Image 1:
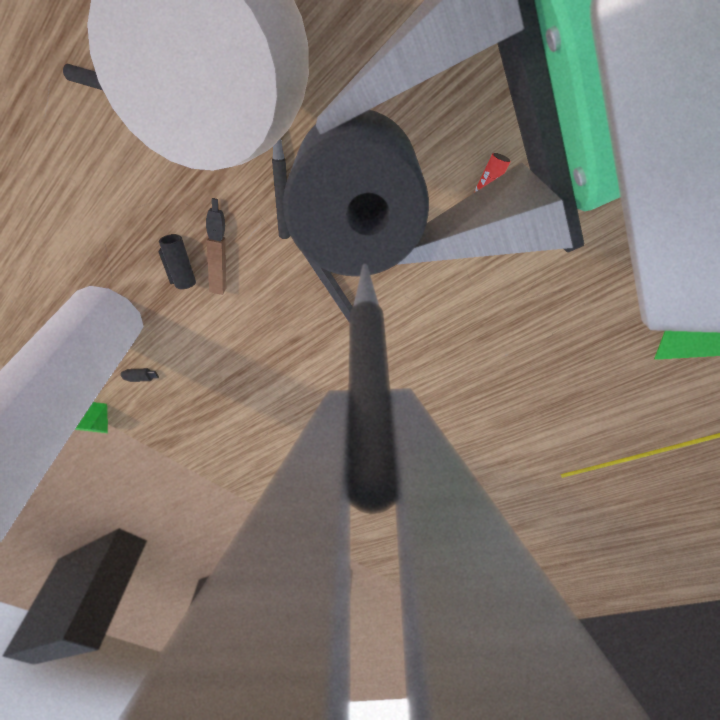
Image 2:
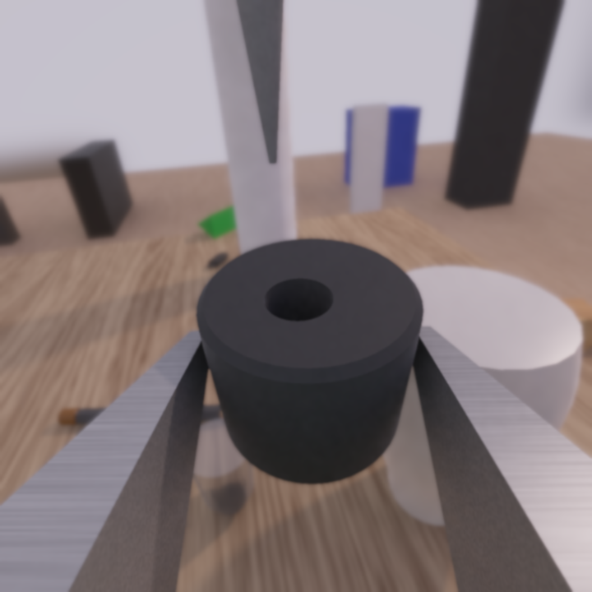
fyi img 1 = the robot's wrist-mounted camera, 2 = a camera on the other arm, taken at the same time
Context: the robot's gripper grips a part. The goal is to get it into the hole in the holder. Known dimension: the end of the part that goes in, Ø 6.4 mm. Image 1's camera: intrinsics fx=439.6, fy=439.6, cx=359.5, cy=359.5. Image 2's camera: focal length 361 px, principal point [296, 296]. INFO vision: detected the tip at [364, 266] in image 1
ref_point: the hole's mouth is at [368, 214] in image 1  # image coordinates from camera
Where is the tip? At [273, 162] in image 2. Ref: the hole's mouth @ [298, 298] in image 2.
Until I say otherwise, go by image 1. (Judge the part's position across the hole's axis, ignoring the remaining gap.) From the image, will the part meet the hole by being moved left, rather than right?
No
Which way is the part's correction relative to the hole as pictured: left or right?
Right
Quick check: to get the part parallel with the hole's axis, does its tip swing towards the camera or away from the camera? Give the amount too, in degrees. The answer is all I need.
0°
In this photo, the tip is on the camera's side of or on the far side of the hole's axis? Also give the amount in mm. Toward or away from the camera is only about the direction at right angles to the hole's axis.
Far side, 4.1 mm
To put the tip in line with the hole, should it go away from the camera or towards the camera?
Towards
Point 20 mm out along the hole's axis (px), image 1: [369, 244]
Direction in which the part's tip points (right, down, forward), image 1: [-0.01, -0.64, 0.77]
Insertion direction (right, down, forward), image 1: [0.00, -0.64, 0.77]
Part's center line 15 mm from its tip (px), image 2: [263, 44]
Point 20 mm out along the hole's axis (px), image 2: [294, 196]
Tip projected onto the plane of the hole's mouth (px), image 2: [282, 289]
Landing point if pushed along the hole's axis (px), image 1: [364, 228]
